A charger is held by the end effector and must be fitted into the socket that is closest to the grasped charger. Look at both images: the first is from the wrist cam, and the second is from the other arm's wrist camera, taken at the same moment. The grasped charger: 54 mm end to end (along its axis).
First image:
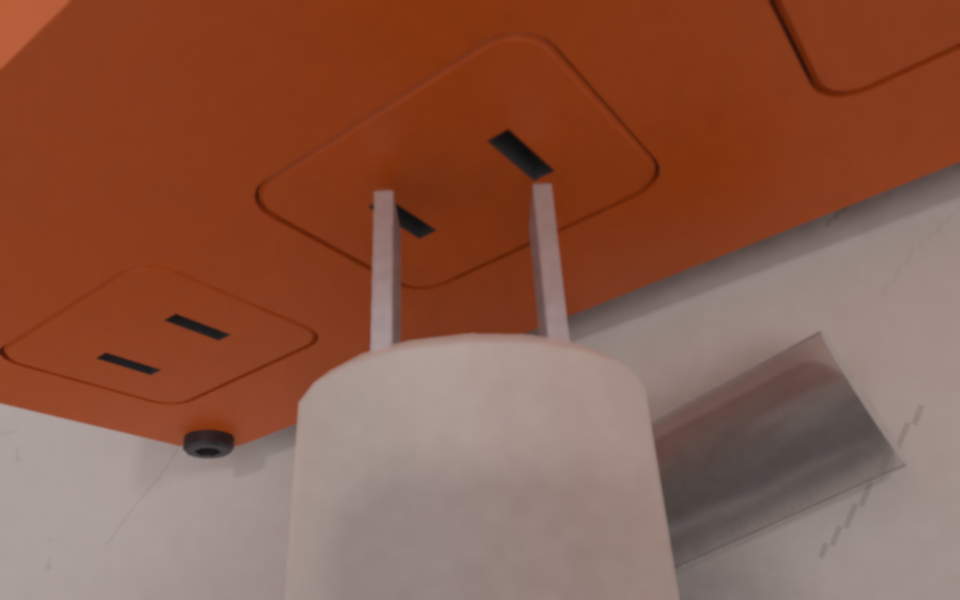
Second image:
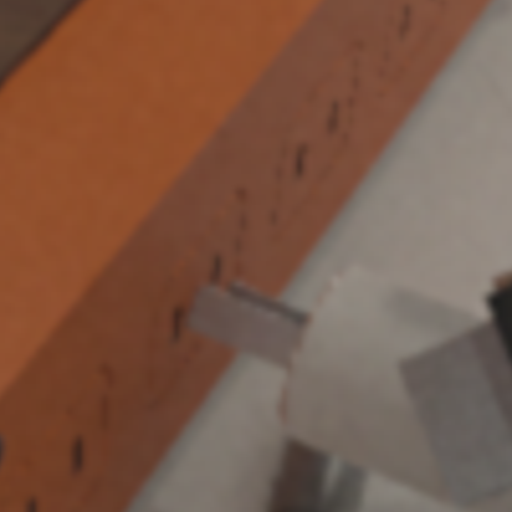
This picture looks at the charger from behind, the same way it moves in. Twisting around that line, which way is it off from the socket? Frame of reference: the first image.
Clockwise.

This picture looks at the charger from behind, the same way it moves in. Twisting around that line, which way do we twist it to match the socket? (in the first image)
Counterclockwise.

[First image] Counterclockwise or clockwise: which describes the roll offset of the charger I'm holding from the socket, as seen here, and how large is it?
Clockwise, 36°.

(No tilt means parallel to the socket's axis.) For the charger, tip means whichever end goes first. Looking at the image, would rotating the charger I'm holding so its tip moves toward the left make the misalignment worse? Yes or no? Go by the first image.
No

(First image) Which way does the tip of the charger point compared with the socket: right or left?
Right

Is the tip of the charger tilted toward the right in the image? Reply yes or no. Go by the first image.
yes
